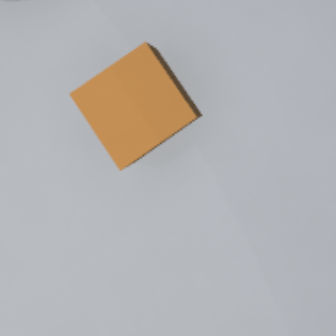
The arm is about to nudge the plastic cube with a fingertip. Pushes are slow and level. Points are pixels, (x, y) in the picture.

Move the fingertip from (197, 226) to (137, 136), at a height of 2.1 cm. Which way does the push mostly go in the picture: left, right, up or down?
up

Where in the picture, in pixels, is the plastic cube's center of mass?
(140, 105)

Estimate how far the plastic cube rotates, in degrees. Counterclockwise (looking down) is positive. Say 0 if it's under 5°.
-22
